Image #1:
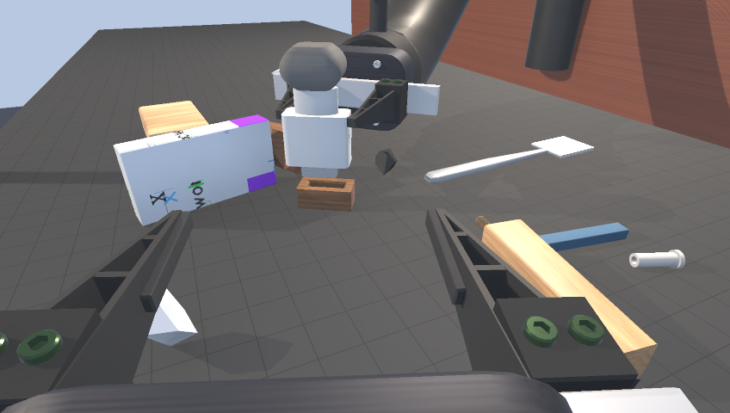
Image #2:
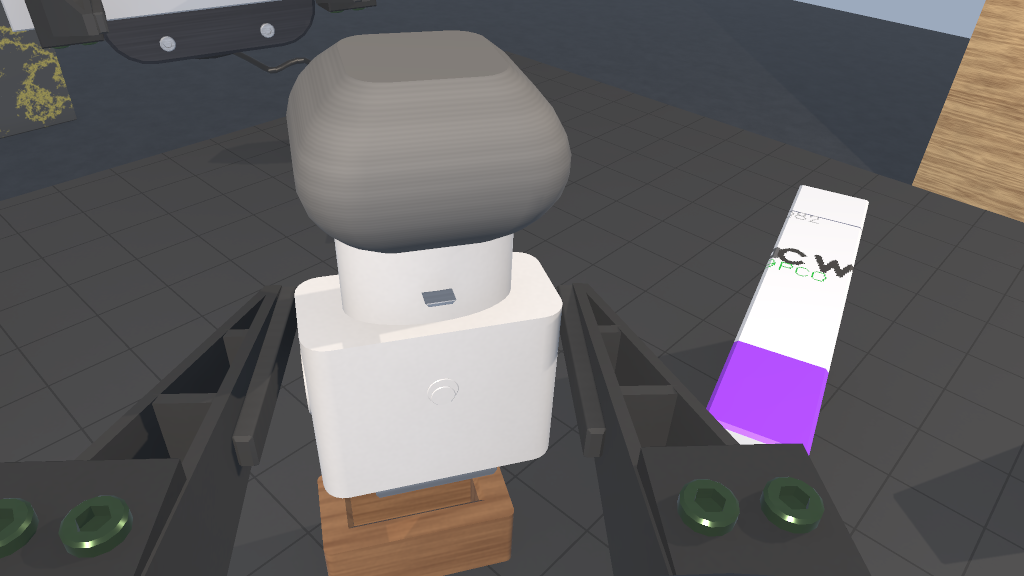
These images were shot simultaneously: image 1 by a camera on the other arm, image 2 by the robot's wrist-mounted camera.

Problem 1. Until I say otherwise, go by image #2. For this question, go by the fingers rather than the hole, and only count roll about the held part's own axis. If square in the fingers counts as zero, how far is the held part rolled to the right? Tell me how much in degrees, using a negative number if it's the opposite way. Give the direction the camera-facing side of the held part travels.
13
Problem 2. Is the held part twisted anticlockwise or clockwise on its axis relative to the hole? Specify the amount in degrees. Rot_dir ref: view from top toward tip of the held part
Anticlockwise, 1 deg
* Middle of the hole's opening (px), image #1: x=326, y=184
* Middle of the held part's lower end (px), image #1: x=319, y=175
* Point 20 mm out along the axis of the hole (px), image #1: x=324, y=154
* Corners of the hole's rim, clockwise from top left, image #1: x=309, y=180, x=345, y=182, x=343, y=187, x=306, y=185
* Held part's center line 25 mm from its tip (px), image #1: x=317, y=137
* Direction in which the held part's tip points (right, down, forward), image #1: [0.00, 0.86, 0.50]
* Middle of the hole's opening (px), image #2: x=414, y=494
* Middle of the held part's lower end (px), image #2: x=434, y=474
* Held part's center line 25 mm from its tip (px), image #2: x=431, y=371
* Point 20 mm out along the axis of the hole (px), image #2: x=409, y=418
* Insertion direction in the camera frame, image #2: [-0.04, 0.81, 0.58]
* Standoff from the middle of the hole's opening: 5.4 mm
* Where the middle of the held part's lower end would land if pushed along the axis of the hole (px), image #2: x=435, y=493
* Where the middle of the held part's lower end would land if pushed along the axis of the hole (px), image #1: x=320, y=183
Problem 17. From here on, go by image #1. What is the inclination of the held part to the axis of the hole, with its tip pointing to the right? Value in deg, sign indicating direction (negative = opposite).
0
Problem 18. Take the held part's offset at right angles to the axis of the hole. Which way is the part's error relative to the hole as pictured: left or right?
Left
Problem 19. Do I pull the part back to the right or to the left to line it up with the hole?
right
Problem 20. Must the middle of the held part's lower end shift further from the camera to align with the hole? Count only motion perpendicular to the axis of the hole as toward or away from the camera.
No
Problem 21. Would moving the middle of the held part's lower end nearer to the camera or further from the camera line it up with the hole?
Nearer
